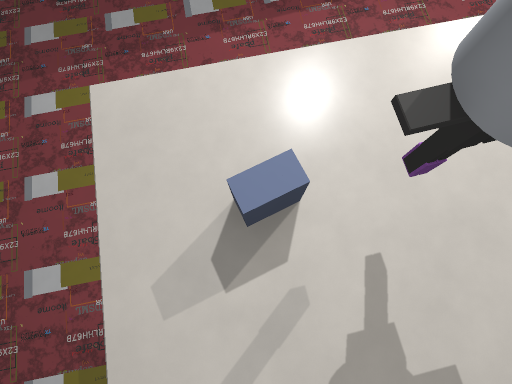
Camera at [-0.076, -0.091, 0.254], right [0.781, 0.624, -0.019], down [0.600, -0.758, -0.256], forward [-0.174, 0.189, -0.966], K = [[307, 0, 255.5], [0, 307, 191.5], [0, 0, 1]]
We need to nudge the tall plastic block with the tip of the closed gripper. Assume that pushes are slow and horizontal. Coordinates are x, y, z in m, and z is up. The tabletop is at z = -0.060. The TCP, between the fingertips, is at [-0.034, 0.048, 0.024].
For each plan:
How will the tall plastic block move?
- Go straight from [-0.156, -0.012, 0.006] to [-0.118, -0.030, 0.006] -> It starts to tip over.
